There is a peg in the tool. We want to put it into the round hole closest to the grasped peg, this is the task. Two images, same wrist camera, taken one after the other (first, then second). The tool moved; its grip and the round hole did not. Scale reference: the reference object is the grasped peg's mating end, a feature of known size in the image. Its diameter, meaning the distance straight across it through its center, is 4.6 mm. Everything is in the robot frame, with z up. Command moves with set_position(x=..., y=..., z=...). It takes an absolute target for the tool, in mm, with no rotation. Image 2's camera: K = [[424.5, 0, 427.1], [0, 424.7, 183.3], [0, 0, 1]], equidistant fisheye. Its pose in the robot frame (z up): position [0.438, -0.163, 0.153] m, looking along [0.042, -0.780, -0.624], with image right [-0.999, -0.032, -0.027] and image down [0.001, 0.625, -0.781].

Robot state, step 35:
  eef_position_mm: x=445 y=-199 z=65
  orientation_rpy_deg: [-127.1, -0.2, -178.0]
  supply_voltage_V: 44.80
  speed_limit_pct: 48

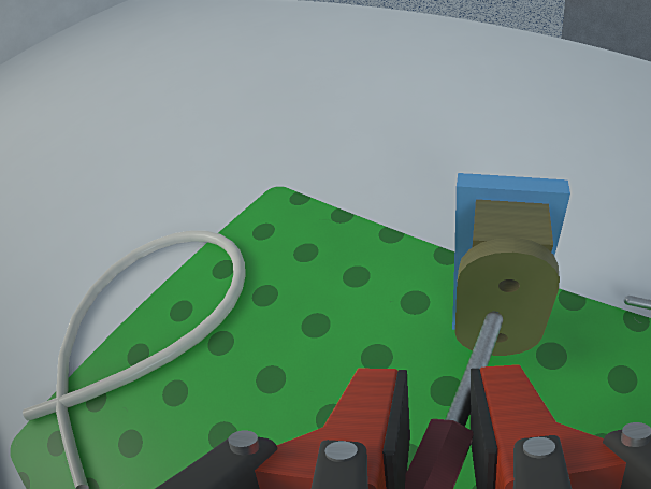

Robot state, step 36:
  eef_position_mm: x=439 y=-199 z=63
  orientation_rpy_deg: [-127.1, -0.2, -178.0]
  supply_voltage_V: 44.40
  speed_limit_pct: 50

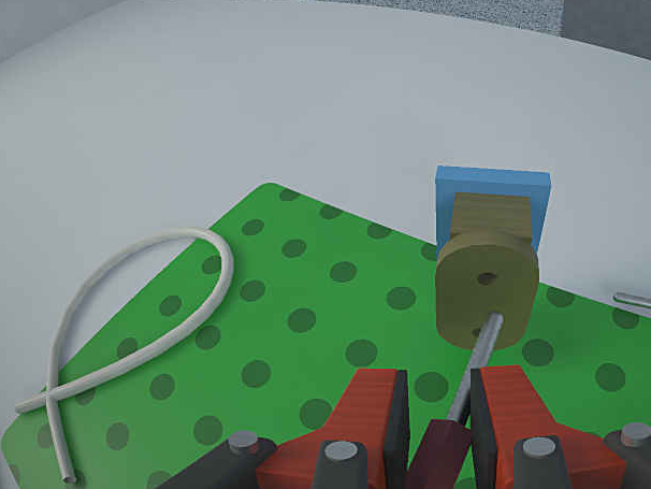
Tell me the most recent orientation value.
[-127.1, -0.2, -178.0]
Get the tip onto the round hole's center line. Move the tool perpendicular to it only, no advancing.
set_position(x=442, y=-199, z=63)
